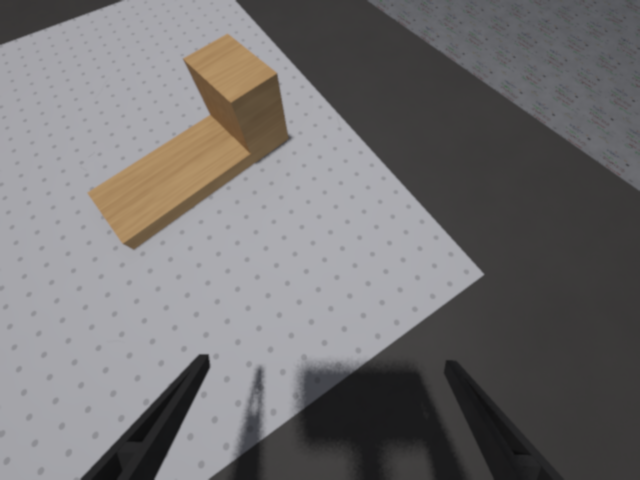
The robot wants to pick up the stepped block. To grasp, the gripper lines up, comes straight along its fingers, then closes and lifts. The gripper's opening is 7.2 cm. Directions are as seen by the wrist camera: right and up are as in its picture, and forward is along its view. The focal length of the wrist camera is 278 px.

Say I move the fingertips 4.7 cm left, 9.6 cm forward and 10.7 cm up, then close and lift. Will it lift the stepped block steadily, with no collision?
No
